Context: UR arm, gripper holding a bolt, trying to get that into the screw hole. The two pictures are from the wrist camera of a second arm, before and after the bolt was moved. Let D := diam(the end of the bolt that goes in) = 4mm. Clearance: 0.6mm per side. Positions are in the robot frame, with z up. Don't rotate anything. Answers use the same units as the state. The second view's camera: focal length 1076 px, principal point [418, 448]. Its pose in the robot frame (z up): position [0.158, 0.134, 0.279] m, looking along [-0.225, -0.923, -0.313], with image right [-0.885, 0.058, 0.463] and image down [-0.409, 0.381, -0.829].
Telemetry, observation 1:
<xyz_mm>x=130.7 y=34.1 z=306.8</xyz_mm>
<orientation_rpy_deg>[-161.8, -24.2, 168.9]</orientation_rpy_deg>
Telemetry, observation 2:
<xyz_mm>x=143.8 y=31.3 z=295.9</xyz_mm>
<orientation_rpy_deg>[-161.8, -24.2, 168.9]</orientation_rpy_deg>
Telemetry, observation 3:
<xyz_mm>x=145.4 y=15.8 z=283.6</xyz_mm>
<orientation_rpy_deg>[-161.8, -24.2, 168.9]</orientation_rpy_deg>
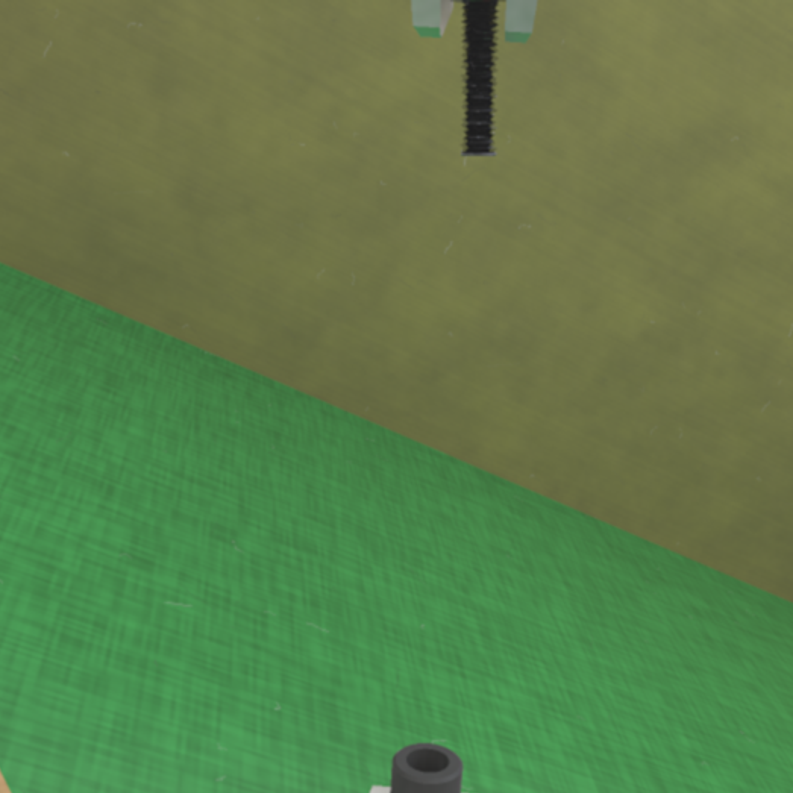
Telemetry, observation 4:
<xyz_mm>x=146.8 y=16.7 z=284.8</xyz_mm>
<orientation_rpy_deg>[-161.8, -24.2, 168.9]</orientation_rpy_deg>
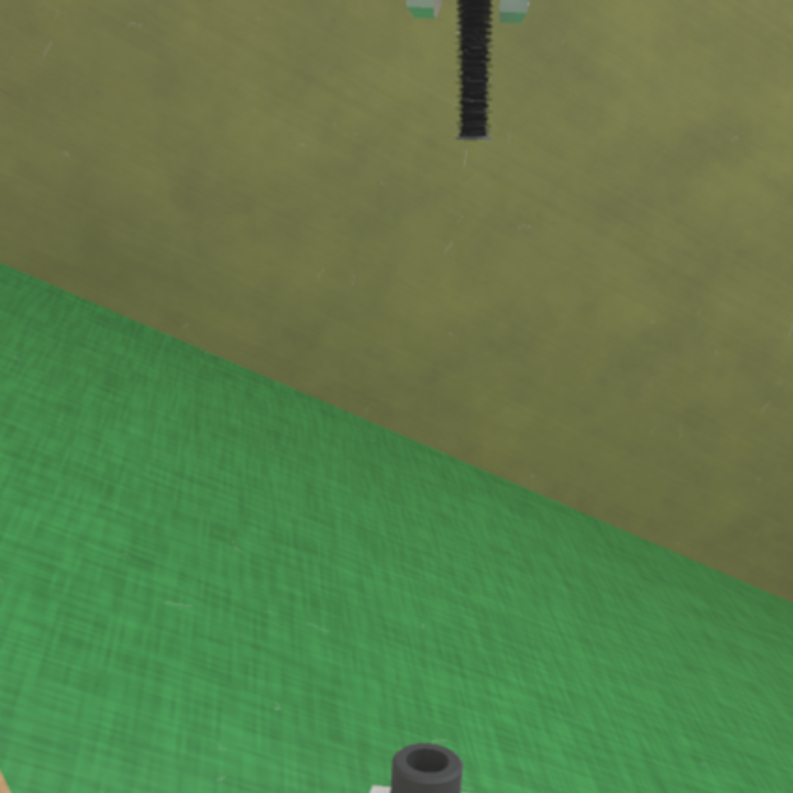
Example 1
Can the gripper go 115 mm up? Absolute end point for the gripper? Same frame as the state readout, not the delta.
x=146.8 y=16.7 z=399.8
